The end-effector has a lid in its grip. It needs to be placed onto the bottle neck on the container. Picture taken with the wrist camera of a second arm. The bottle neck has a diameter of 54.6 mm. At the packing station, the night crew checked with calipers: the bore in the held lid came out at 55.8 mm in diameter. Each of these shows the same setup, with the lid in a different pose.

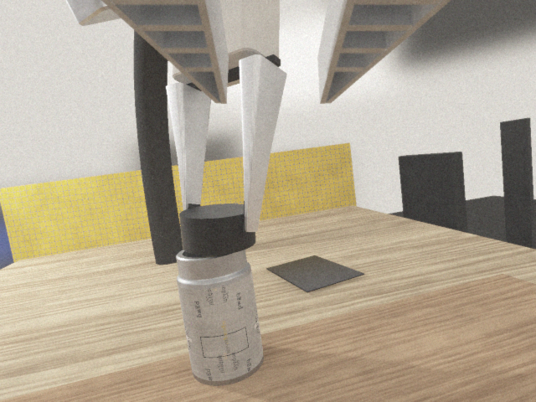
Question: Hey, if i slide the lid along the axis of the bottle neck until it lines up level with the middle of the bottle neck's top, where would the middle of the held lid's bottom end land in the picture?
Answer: (220, 247)
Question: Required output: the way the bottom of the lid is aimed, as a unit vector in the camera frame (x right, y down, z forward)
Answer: [0.06, 0.98, 0.17]

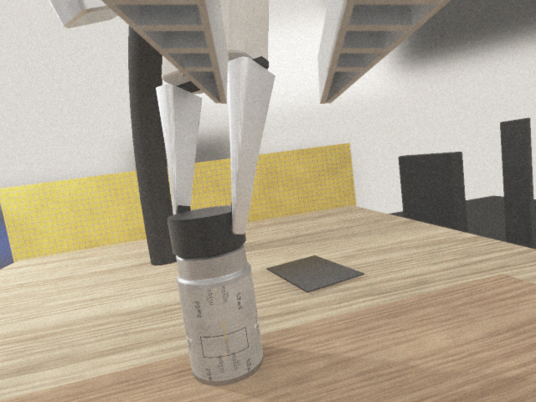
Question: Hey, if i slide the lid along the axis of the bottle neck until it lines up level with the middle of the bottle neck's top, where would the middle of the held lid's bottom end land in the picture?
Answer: (210, 248)
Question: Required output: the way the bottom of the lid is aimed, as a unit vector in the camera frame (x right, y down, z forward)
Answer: [0.13, 0.98, 0.12]

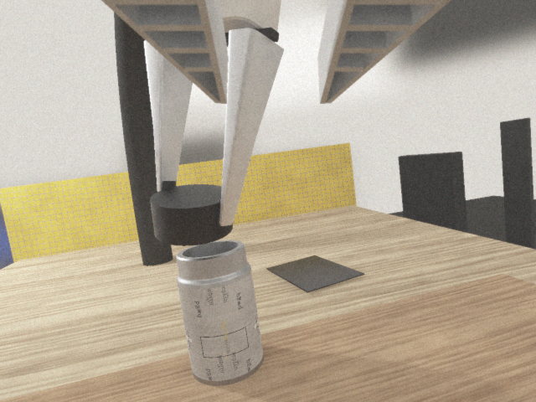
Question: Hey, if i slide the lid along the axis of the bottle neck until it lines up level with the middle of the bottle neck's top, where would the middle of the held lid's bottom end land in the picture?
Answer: (198, 253)
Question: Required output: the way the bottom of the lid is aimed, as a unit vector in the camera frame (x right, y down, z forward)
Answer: [0.02, 0.95, 0.32]
